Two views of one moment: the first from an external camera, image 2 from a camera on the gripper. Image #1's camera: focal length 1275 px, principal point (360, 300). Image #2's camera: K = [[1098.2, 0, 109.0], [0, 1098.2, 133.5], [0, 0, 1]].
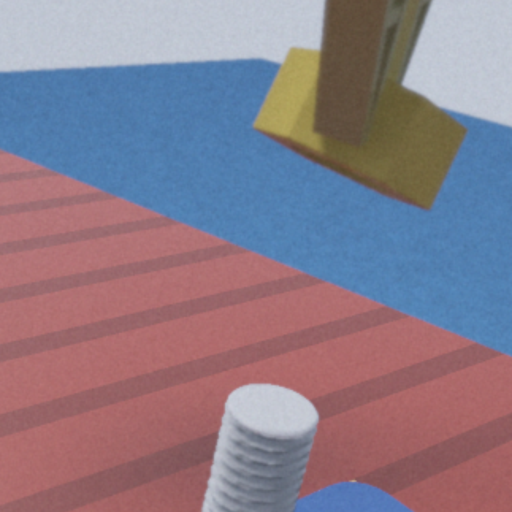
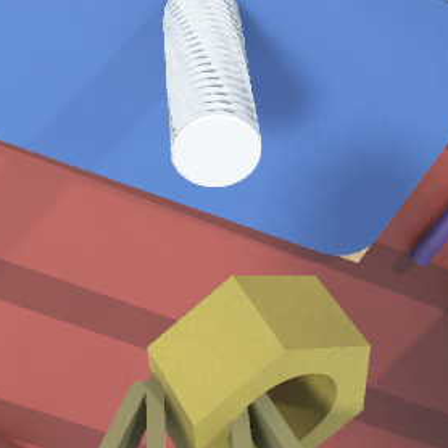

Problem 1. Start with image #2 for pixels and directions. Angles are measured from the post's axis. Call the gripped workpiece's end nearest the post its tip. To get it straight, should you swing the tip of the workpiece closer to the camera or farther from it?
farther

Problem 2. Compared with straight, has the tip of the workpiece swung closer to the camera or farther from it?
closer

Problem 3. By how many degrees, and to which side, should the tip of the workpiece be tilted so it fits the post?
24° to the right

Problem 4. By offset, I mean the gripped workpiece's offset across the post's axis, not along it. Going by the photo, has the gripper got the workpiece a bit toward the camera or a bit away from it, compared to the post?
A bit away from the camera, 1.2 mm.

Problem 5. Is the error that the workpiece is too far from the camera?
Yes

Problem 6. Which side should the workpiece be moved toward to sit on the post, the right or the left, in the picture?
right
